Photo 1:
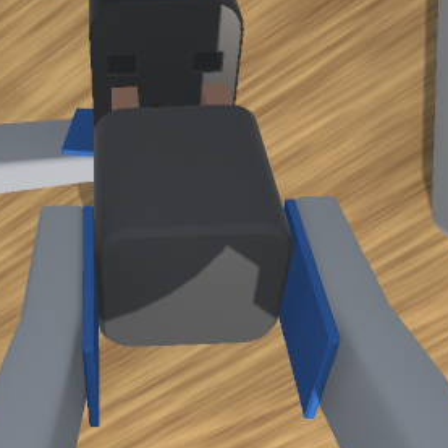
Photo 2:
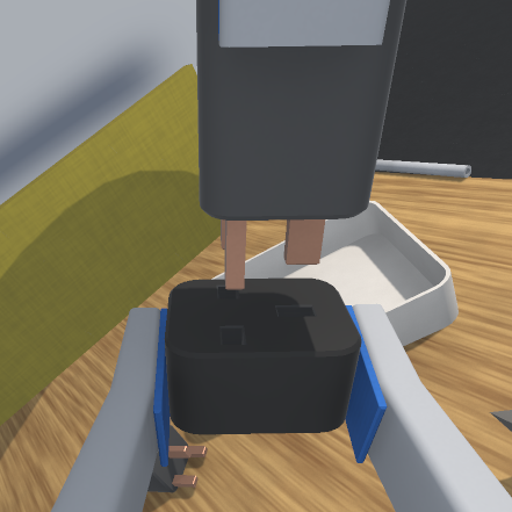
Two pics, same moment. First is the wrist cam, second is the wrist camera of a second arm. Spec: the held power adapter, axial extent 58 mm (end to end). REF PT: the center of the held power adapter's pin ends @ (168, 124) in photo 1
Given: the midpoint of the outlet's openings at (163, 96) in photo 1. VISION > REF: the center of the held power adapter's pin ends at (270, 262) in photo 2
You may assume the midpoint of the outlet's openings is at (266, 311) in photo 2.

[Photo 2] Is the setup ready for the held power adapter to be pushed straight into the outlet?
Yes. It's lined up and straight, so slide it straight in.
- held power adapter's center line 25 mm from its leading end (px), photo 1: (176, 187)
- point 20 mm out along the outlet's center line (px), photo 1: (170, 139)
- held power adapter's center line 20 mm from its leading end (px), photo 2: (276, 178)
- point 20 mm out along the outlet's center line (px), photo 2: (272, 237)
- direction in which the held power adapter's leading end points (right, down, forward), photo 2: [0.01, 0.82, 0.58]
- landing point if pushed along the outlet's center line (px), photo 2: (266, 311)
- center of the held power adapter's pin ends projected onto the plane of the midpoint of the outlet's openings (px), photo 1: (163, 96)
